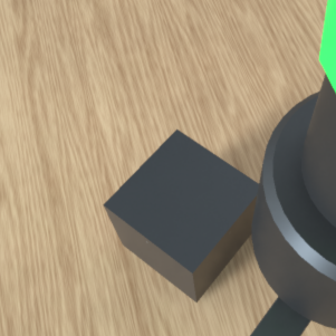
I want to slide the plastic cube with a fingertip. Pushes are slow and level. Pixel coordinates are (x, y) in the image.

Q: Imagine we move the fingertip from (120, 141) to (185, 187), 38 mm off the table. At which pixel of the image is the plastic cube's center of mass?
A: (187, 218)

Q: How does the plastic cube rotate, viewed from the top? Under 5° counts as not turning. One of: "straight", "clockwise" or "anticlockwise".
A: clockwise
